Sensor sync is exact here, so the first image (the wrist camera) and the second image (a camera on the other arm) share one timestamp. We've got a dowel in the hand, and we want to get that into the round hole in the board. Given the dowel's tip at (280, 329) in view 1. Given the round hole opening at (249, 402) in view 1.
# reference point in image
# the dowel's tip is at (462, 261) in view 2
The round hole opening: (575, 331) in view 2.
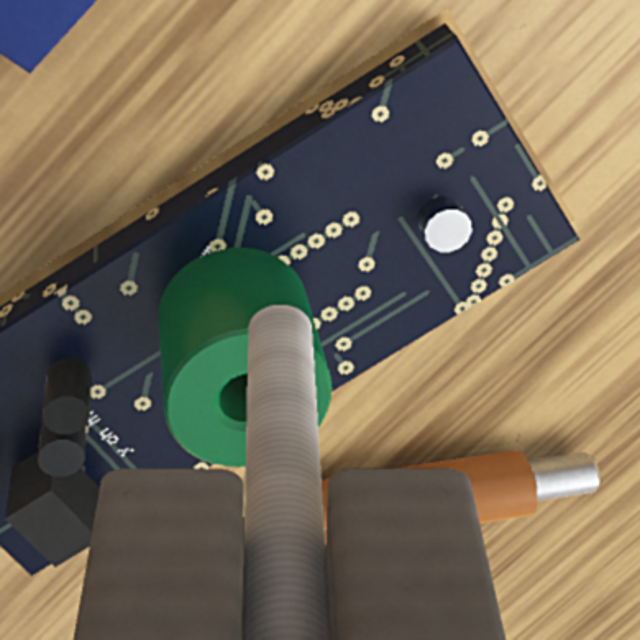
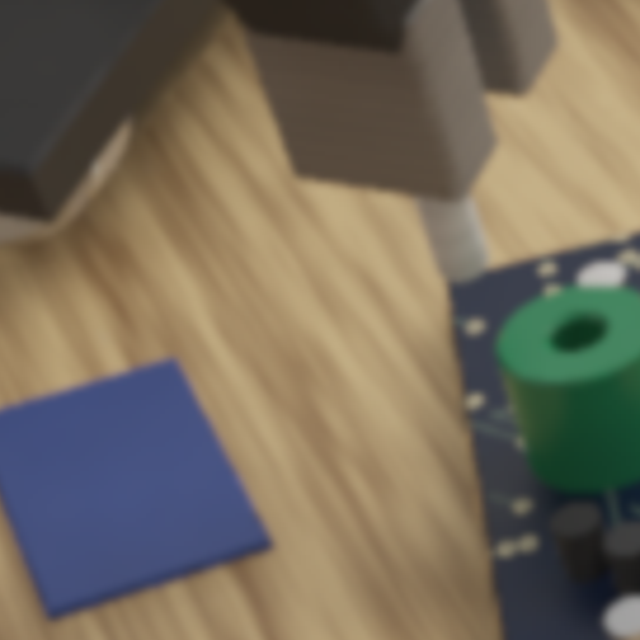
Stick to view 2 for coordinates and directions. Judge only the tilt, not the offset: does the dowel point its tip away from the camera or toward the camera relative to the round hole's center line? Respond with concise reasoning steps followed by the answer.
Tip at (462, 261)
10 mm back along its center line: (441, 194)
If it were straight, that would be at (440, 185)
The difference has a component of 8.0 px toward the camera
At about 5.06 px/mm, that's 8.0 / 5.06 = 1.6 mm
Its tail end leans asin(1.6 / 10) = 9° that way, so its tip points away from the camera
Final answer: Away

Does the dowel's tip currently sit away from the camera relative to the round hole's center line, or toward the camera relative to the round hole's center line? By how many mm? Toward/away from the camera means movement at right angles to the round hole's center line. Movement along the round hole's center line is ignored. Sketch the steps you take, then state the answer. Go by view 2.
View 2: tip at (462, 261), round hole at (575, 331)
View 1: tip at (280, 329), round hole at (249, 402)
Let g be the gap along the axis, d the offset away from view 2's camera, and s the offset to the right in view 2
s ≈ -9.6 mm
In view 2 it looks 10.4 mm out along the axis: 0.82 g + 0.58 d + 0.01 s = 10.4
In view 1 it looks 4.0 mm across the axis (right is positive): 0.89 d + 0.46 s = 4.0
Solving: g = 6.1 mm, d = 9.5 mm
Final answer: Away, 9.5 mm

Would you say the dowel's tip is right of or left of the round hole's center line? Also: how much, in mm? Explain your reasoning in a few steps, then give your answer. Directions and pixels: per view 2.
Tip at (462, 261), round hole at (575, 331)
Gap along the axis ≈ 6.2 mm
Pushed straight in, it lands at (476, 307)
Its miss has a component of 89.6 px left
Scale that way ≈ 9.37 px/mm
Offset = 89.6 / 9.37 = 9.6 mm
Final answer: Left, 9.6 mm
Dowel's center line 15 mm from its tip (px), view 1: (282, 462)
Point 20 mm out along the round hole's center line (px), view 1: (278, 567)
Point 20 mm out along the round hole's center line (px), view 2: (534, 177)
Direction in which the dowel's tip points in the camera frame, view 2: [0.12, 0.70, 0.70]
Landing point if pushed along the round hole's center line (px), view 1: (270, 290)
